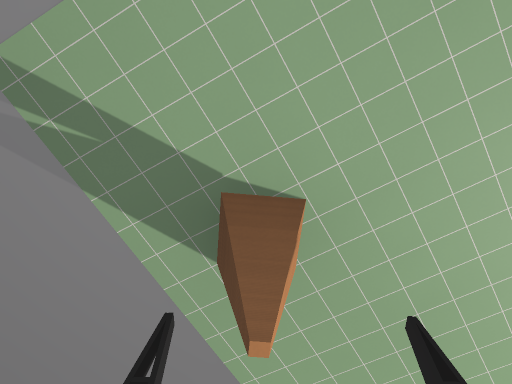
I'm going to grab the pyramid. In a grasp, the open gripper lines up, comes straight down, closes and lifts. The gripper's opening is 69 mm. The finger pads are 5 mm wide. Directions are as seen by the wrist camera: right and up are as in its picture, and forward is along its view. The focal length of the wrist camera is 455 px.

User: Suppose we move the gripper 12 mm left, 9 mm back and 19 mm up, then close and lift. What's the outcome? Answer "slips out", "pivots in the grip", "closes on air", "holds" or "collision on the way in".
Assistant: closes on air

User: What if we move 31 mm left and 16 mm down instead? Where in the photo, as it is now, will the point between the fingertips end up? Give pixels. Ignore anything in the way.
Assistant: (185, 375)

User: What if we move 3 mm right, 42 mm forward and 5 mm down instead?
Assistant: (289, 303)

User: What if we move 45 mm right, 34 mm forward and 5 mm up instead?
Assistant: (403, 280)

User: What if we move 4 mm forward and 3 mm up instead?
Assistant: (289, 306)
